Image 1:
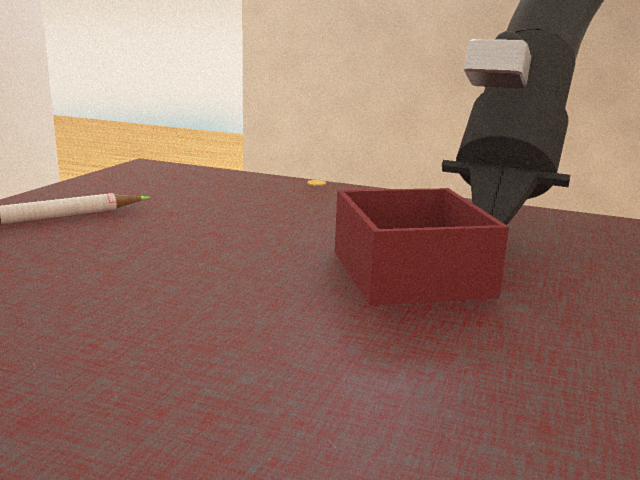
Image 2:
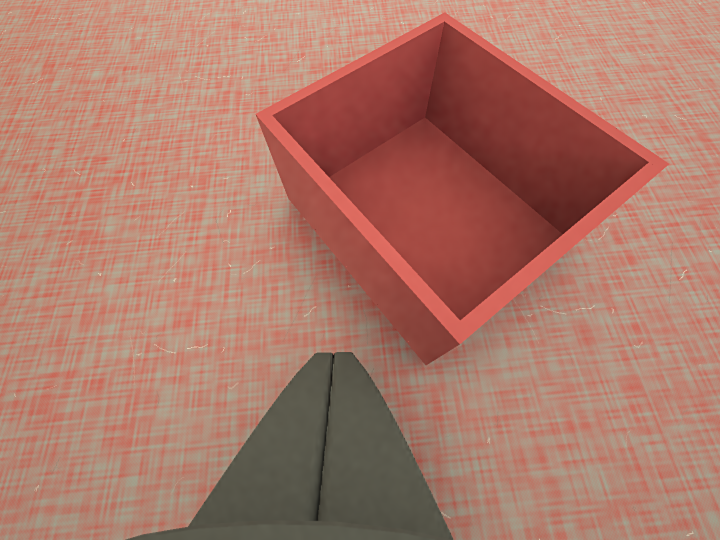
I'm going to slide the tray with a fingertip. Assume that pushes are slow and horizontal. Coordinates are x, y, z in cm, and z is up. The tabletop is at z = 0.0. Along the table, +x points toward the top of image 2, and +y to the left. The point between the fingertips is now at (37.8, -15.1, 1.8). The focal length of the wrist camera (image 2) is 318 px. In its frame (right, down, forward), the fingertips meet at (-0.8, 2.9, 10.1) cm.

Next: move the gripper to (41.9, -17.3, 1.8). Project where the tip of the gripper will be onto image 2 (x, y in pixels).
(398, 246)

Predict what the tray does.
It slides along with almost no turn.
